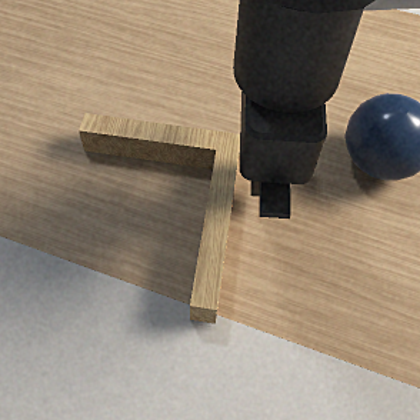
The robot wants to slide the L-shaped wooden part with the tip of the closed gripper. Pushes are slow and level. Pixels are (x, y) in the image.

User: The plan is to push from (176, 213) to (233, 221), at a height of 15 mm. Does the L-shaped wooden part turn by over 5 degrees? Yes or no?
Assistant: Yes
